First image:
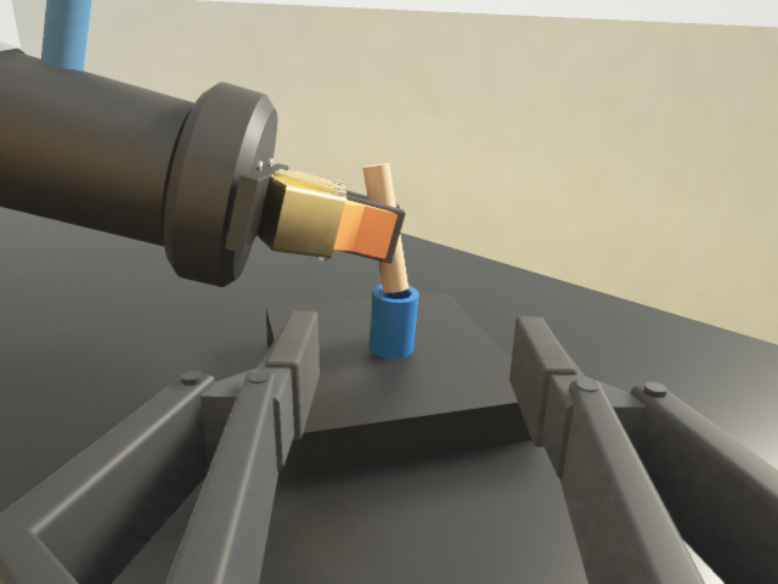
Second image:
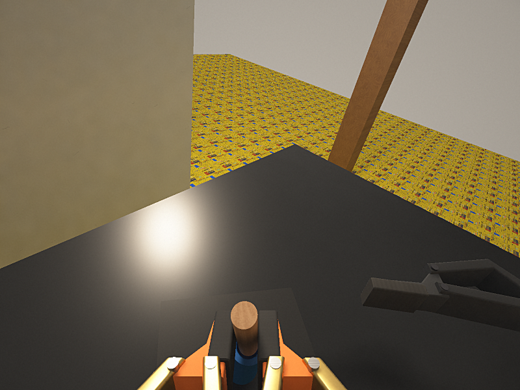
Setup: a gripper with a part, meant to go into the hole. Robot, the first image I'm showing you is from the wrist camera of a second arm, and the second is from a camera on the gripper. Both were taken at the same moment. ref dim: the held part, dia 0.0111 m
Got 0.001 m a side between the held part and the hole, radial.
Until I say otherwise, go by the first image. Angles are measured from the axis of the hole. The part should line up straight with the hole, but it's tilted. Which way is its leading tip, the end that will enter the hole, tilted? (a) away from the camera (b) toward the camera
b
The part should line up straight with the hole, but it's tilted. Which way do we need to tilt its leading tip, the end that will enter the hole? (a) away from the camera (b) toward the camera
a
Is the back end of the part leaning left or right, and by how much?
Left, 13°
